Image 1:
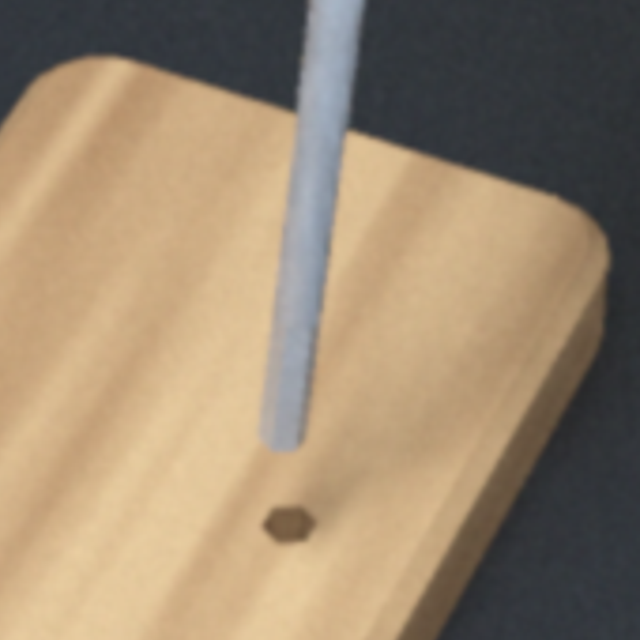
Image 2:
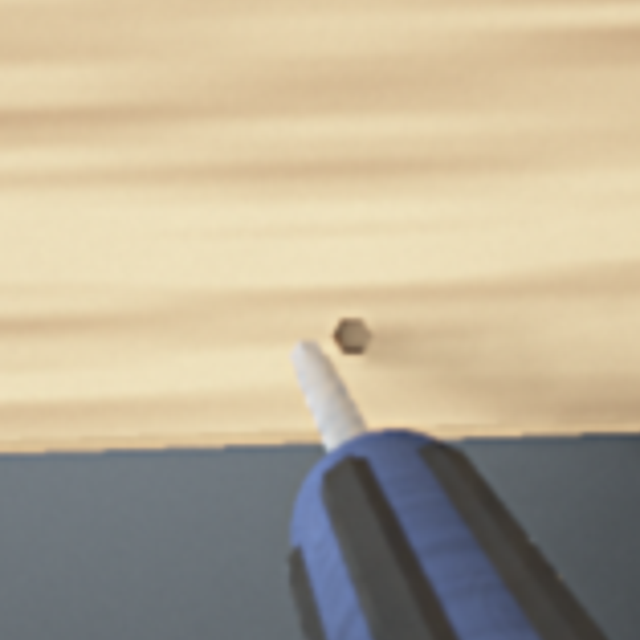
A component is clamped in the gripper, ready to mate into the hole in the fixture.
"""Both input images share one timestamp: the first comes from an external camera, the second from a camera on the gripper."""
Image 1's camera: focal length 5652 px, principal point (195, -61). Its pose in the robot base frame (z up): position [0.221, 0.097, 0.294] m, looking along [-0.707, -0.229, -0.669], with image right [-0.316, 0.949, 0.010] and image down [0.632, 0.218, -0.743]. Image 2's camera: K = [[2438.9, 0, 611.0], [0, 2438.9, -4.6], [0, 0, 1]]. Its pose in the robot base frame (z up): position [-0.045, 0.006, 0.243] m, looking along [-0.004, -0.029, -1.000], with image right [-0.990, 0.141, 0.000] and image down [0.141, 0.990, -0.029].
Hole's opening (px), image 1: (289, 524)
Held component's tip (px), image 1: (281, 440)
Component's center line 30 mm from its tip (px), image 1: (330, 50)
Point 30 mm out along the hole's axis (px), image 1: (299, 197)
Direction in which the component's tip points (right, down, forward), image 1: [-0.09, 0.84, 0.54]
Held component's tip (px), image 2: (307, 355)
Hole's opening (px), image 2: (352, 336)
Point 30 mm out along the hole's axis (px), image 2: (312, 378)
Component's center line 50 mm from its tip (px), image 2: (351, 445)
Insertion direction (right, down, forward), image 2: [0.00, 0.03, 1.00]
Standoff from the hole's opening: 10.9 mm
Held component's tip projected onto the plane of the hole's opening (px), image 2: (322, 341)
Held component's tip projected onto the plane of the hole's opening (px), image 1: (278, 555)
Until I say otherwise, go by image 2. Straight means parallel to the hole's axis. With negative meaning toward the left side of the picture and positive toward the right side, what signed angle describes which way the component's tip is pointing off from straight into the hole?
-10.4°
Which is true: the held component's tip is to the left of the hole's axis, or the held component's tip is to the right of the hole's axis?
Left
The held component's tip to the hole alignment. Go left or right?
Right
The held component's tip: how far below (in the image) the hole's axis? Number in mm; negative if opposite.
0.5
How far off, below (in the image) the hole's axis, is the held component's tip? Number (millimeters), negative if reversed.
0.5
